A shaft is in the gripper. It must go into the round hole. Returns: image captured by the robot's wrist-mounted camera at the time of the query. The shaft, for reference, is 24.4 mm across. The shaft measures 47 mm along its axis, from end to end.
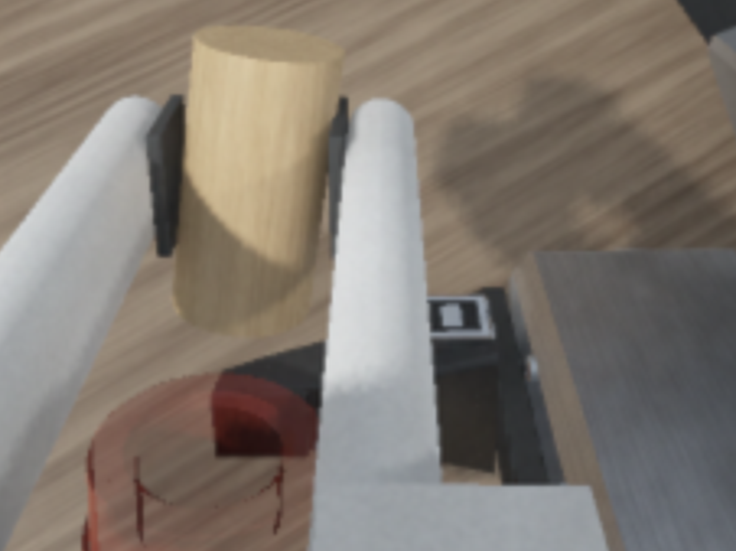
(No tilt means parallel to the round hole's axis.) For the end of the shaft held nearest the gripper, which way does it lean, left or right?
right
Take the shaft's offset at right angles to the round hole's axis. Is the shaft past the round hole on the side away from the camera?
Yes
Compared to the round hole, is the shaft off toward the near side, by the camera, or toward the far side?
Toward the far side, 10.3 mm.
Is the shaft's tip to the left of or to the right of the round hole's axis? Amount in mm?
5.2 mm right
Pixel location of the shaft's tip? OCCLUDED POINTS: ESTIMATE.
[241, 300]
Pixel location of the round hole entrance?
[210, 444]
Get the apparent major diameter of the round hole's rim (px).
150
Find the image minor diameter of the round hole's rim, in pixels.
100
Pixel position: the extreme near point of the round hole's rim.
[208, 499]
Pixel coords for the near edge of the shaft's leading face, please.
[242, 337]
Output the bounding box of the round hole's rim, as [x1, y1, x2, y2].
[135, 397, 283, 499]
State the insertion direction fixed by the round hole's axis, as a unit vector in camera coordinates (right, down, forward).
[-0.06, 0.94, 0.34]
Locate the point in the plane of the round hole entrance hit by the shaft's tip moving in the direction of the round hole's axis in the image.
[240, 405]
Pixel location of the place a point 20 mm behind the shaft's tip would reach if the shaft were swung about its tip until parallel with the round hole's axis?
[243, 198]
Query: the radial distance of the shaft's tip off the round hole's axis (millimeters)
11.6
